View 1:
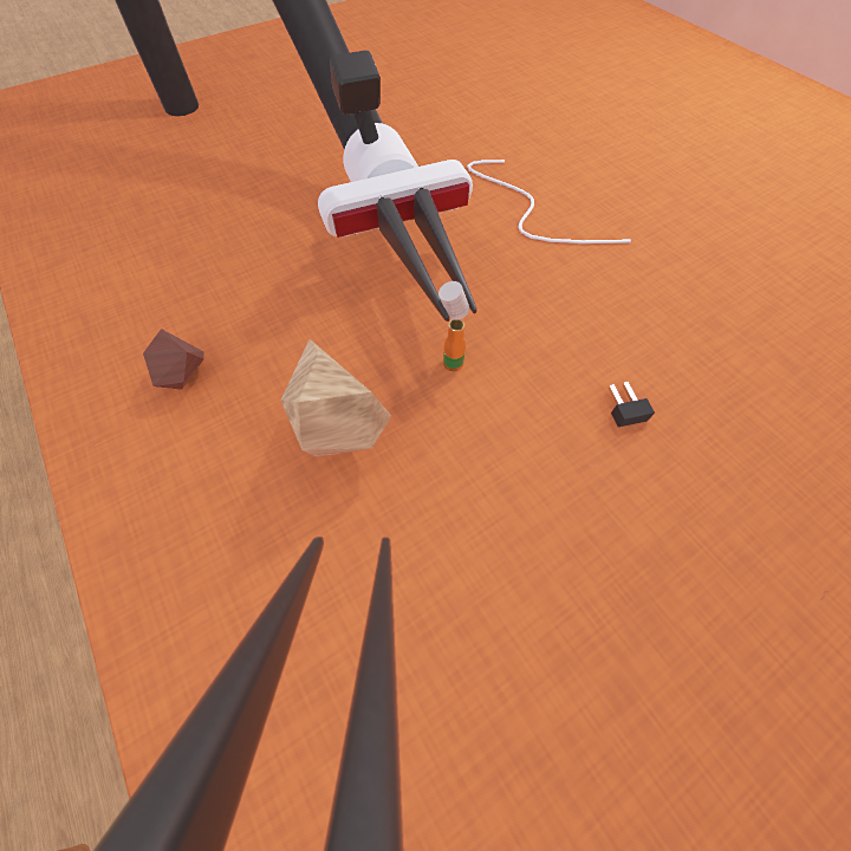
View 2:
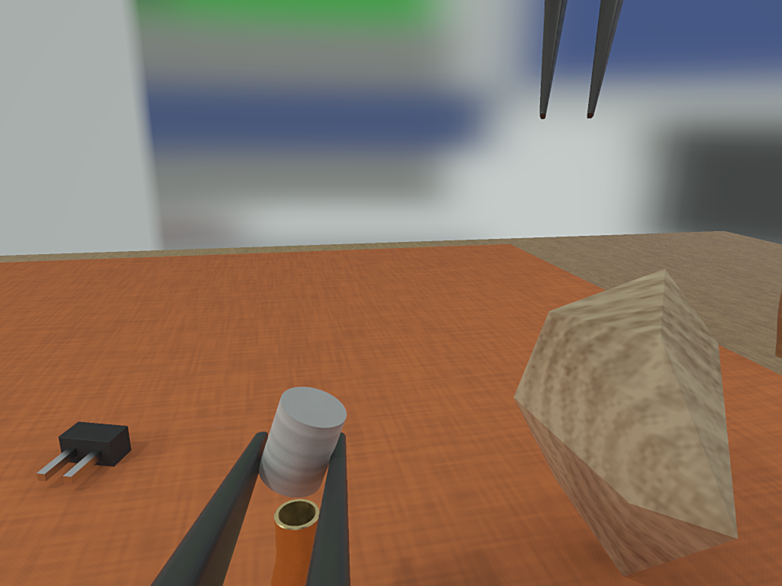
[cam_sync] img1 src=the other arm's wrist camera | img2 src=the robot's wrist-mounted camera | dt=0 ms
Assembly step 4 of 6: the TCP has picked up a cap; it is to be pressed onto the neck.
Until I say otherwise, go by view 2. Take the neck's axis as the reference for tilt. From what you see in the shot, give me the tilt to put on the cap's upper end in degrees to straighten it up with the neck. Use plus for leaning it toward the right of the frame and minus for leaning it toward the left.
-17.6°
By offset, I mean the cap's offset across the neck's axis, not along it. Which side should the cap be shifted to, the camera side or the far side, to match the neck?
The far side, 1.2 mm.
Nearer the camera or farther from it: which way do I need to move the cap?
Farther from it.
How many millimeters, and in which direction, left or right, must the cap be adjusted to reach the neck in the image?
1.2 mm, right
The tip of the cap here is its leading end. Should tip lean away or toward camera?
toward
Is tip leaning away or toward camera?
away
